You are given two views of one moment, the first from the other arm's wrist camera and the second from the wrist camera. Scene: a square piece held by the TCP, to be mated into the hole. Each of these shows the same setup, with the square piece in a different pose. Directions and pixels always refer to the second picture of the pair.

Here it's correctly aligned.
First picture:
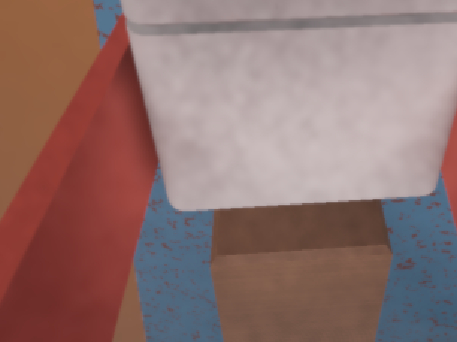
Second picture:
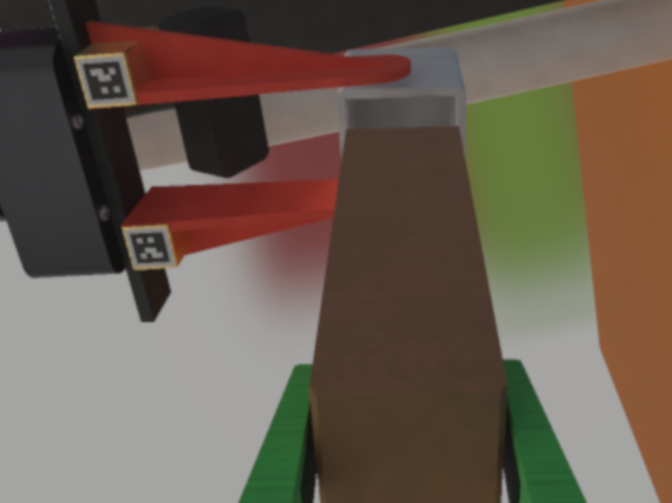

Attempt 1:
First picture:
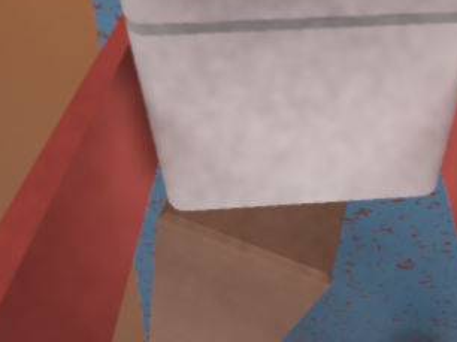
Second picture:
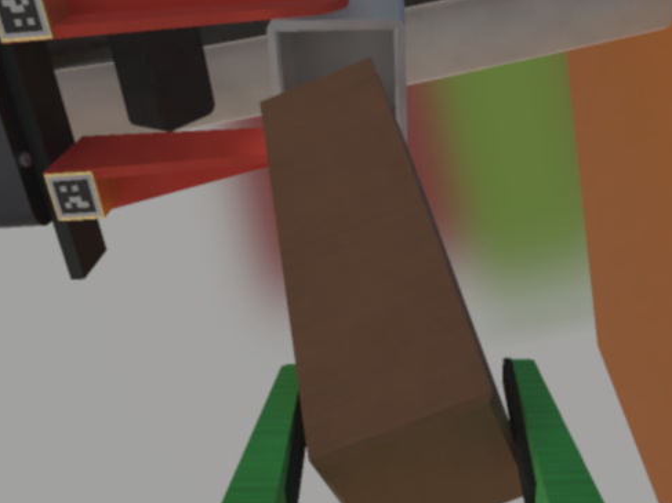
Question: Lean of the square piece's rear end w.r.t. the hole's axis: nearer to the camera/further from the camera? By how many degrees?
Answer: Further, 9 deg

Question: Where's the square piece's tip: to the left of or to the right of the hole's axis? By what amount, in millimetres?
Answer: Right, 1.1 mm

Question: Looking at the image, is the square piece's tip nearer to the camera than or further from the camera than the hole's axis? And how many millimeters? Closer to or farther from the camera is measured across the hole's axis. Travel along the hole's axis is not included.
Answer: Further, 4.7 mm

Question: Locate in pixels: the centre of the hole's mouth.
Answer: [339, 87]

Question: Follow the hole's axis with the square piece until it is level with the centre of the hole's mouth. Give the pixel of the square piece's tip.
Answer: [340, 102]
